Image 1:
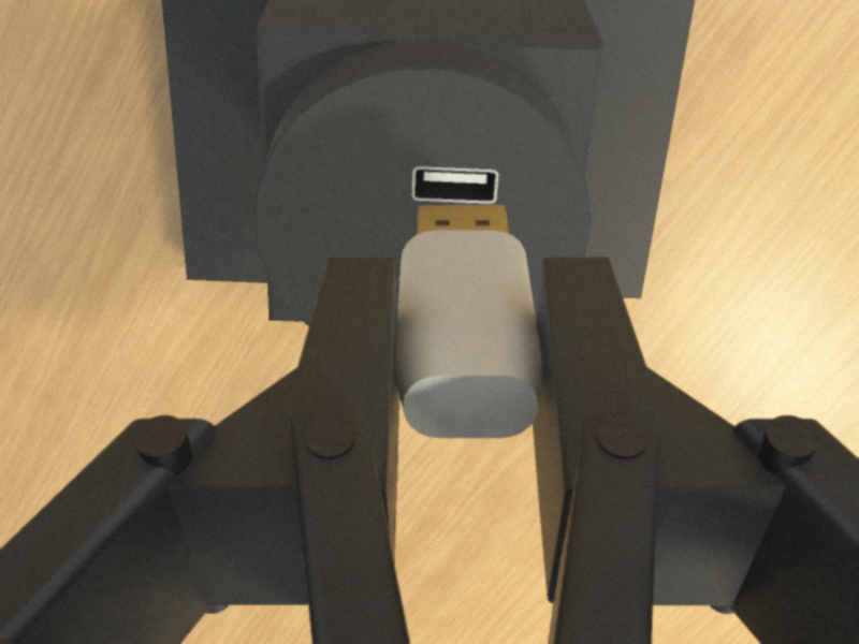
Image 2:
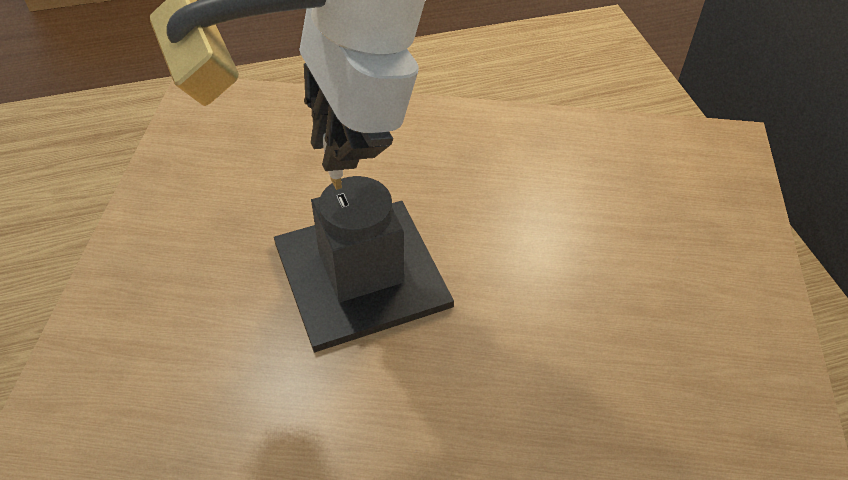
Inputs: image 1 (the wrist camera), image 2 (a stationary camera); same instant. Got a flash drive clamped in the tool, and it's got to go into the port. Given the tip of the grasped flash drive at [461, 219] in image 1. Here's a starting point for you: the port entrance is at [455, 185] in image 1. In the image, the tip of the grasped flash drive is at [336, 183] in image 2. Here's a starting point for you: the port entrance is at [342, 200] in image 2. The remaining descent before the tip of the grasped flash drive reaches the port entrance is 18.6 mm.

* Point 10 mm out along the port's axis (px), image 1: [456, 213]
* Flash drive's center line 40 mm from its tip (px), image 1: [469, 387]
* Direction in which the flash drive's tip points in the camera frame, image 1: [0.00, -0.52, 0.85]
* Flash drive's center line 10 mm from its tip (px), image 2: [335, 173]
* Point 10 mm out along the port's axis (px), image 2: [341, 190]
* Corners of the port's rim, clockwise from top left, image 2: [336, 195], [343, 193], [348, 205], [342, 207]
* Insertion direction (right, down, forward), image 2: [-0.01, 0.64, 0.77]
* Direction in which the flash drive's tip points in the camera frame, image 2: [-0.01, 0.64, 0.77]
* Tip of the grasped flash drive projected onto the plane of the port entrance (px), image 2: [338, 201]
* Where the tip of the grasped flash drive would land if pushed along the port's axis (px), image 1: [458, 164]
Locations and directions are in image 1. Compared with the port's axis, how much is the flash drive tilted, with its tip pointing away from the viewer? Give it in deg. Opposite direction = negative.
0
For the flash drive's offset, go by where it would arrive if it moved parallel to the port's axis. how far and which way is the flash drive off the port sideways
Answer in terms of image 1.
0.7 mm right
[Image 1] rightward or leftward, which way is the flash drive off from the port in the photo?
rightward
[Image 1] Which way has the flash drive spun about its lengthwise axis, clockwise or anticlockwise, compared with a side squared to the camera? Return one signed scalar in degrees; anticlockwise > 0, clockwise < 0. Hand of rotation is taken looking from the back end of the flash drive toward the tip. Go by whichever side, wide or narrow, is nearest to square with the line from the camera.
-3
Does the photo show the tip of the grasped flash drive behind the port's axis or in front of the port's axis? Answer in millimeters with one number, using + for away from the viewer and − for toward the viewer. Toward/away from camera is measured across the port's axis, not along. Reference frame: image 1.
-3.4
